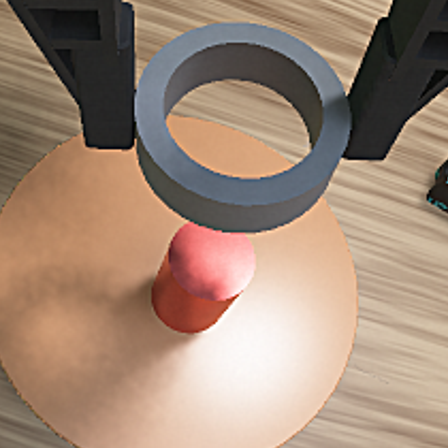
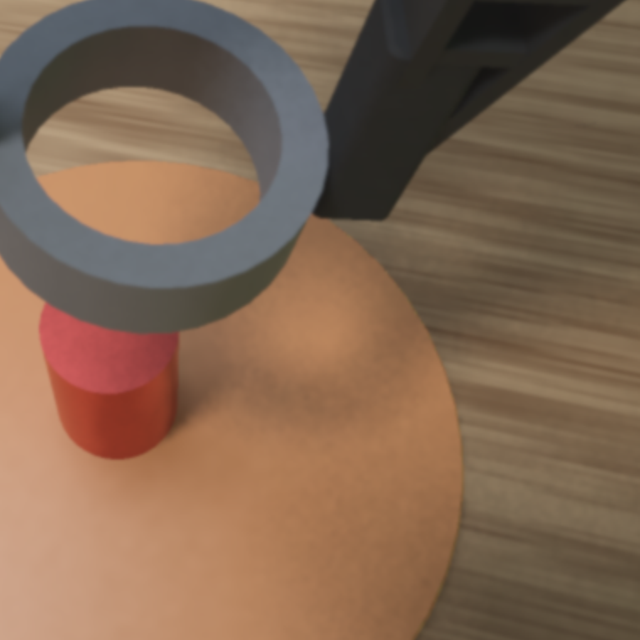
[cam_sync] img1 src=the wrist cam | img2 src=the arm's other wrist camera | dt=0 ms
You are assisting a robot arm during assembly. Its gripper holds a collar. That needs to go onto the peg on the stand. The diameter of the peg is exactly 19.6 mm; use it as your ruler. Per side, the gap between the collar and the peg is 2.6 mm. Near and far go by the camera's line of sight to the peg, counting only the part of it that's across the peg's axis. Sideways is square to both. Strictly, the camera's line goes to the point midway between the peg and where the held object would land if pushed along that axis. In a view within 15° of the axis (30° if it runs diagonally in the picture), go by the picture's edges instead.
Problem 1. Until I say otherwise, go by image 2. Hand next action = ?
Swing the collar's upper end 7° to the left, pivoting on its leading end. Shift the collar 5.0 mm to the left and 4.1 mm further from the camera. Then slide it straight on.
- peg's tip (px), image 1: [212, 258]
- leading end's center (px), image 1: [236, 141]
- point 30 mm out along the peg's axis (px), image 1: [246, 201]
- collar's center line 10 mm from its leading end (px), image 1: [243, 108]
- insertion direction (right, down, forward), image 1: [-0.15, 0.48, 0.86]
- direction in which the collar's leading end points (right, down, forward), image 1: [-0.03, 0.50, 0.87]
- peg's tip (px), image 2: [108, 326]
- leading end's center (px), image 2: [139, 185]
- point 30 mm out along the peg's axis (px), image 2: [97, 222]
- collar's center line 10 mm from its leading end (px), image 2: [151, 131]
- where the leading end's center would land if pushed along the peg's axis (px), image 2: [146, 351]
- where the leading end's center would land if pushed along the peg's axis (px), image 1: [189, 240]
